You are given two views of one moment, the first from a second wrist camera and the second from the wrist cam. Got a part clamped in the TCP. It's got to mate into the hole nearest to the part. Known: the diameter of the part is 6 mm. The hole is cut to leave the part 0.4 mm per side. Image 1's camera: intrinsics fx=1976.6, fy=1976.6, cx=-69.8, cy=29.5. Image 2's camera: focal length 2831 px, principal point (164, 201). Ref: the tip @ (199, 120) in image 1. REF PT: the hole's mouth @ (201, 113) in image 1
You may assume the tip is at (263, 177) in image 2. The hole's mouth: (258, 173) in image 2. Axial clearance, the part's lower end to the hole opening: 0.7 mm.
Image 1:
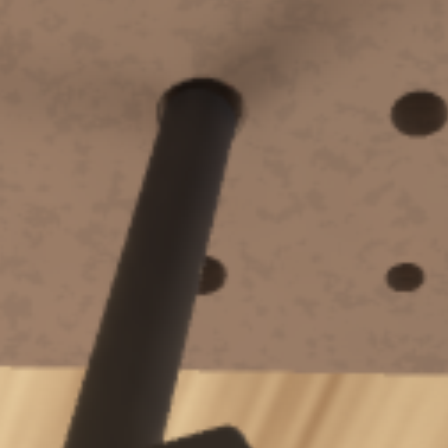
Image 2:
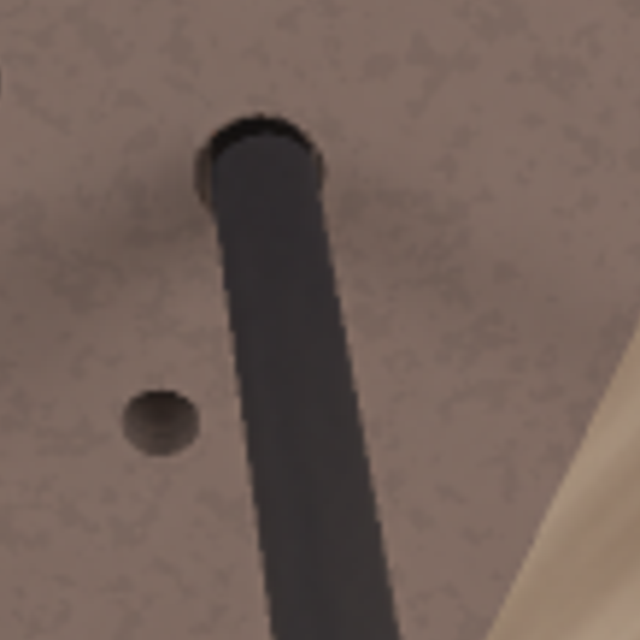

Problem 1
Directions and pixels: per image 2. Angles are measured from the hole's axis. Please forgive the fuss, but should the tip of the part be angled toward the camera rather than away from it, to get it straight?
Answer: No
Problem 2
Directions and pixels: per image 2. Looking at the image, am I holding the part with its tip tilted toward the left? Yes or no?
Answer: Yes
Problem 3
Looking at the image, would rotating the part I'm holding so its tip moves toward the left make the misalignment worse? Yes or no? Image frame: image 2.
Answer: Yes
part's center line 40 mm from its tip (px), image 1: (121, 412)
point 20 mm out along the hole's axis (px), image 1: (204, 273)
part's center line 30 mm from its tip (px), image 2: (325, 569)
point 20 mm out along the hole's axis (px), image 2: (264, 364)
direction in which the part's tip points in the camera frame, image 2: [-0.07, -0.63, 0.77]
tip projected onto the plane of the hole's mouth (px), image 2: (263, 170)
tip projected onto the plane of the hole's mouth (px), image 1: (198, 115)
